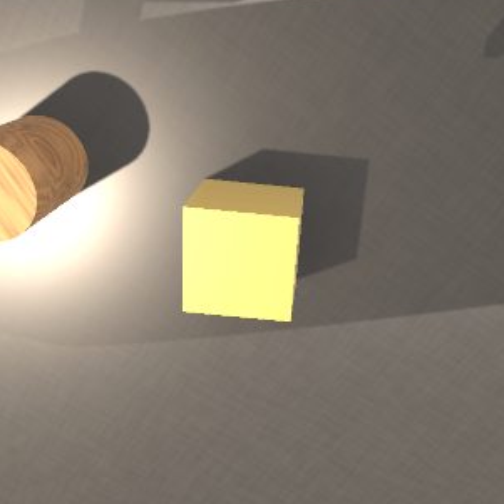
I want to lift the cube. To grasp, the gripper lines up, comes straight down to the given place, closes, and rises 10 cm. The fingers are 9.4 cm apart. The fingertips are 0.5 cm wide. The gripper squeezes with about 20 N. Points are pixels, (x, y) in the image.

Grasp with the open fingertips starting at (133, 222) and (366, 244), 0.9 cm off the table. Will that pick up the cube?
Yes.
